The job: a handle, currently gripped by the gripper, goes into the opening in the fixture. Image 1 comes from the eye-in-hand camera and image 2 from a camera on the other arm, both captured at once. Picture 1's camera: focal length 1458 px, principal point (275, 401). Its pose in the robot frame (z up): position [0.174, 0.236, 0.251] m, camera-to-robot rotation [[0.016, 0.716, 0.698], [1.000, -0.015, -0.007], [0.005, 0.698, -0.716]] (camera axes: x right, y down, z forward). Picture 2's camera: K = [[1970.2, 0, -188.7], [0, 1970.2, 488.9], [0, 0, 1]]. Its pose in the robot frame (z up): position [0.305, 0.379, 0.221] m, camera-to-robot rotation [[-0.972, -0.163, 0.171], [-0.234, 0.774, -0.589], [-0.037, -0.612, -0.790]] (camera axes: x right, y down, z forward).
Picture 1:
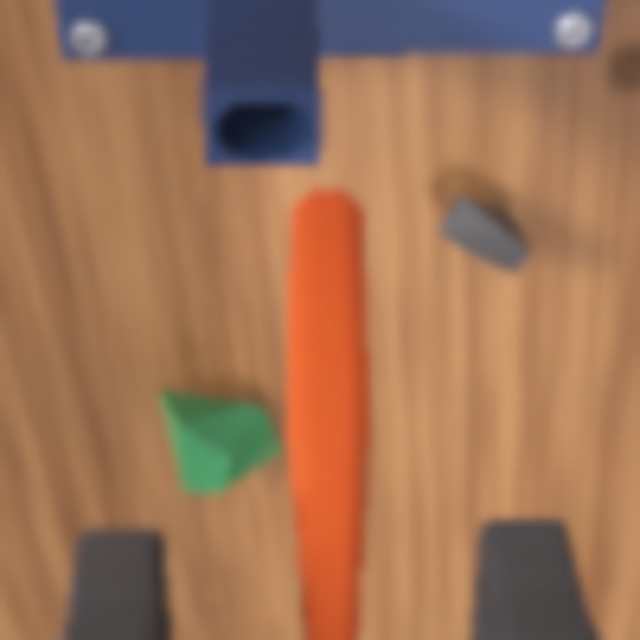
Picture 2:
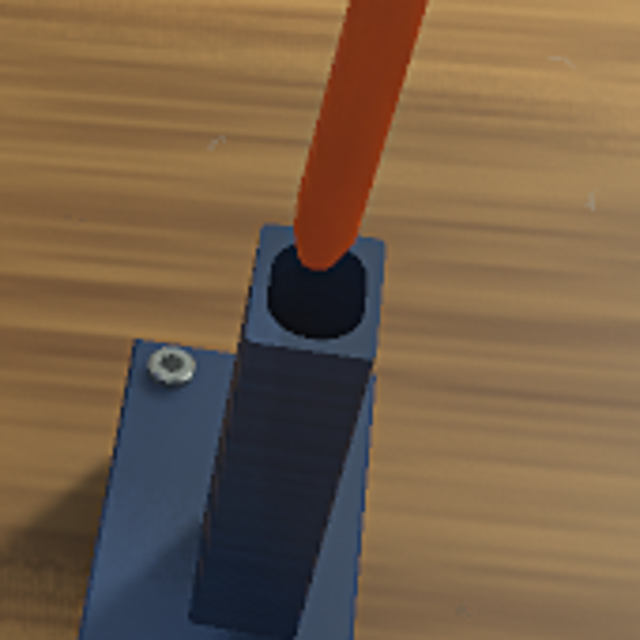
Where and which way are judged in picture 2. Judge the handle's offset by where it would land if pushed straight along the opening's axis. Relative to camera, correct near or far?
Far
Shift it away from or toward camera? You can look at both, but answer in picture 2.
Away
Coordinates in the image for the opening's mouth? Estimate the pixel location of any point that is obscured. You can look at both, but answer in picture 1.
(262, 130)
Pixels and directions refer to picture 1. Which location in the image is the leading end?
(327, 198)
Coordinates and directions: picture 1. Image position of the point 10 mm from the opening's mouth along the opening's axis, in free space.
(262, 171)
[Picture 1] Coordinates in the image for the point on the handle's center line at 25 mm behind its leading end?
(328, 312)
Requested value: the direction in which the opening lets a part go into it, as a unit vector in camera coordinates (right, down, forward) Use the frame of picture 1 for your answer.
[-0.01, -0.70, 0.72]
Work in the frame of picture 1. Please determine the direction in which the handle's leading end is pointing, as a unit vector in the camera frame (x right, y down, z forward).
[0.02, -0.67, 0.74]
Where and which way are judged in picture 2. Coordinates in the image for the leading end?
(317, 247)
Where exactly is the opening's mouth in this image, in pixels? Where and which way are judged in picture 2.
(317, 289)
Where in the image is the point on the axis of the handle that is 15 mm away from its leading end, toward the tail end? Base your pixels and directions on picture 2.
(353, 123)
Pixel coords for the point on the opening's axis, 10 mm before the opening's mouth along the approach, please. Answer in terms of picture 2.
(334, 218)
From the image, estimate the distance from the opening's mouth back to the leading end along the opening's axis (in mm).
14
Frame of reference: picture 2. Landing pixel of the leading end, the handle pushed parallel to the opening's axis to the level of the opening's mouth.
(293, 350)
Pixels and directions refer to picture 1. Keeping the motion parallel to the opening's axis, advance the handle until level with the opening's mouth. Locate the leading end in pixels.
(324, 138)
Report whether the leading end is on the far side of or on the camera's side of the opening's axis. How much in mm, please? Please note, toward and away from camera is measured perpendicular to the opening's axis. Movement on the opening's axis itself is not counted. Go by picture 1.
2 mm to the far side
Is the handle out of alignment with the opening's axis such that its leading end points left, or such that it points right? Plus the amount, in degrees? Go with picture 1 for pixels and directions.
1° right
